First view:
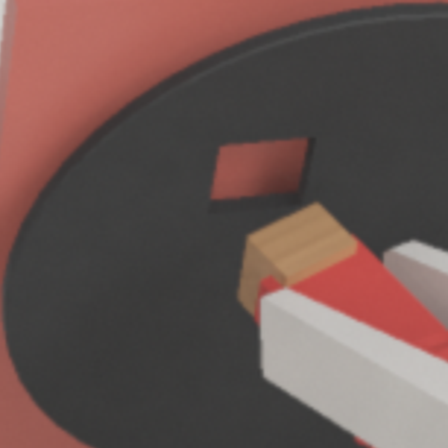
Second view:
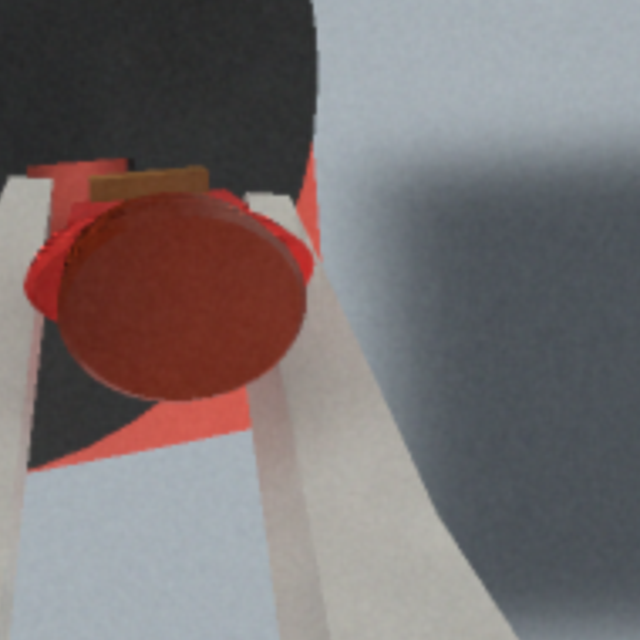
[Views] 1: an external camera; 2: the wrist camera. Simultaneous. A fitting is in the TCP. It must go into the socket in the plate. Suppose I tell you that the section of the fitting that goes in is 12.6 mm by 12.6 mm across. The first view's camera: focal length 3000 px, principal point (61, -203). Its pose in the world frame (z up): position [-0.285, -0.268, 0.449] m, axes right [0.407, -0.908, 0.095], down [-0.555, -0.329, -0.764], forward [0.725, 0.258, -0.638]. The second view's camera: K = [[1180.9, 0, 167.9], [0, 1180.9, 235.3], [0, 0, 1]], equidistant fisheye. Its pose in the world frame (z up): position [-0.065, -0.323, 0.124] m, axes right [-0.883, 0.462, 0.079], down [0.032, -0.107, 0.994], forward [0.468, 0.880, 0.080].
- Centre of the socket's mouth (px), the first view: (261, 176)
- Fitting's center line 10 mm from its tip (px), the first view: (320, 294)
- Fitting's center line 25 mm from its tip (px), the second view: (161, 255)
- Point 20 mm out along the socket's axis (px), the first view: (298, 281)
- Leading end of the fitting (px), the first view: (276, 249)
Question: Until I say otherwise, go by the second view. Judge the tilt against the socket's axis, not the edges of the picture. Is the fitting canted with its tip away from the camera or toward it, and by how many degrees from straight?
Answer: Tip away from the camera, 22°
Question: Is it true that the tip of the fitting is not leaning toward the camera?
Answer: Yes
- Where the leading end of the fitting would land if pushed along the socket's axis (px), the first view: (250, 174)
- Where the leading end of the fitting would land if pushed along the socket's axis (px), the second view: (100, 222)
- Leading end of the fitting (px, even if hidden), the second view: (149, 226)
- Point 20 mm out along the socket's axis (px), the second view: (156, 224)
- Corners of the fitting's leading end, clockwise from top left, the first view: (247, 236), (314, 203), (304, 262), (238, 295)
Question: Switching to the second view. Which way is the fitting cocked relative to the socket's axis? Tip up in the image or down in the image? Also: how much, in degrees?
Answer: 6° up
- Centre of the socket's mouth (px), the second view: (86, 220)
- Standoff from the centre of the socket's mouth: 14 mm
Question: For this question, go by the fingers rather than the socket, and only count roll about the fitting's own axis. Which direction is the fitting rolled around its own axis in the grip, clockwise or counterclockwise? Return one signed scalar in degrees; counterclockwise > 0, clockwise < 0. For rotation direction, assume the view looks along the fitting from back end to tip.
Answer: 9
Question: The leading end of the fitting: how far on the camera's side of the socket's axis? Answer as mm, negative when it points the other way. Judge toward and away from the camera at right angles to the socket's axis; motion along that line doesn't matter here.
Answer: -2
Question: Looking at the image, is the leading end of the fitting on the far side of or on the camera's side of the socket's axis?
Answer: Far side
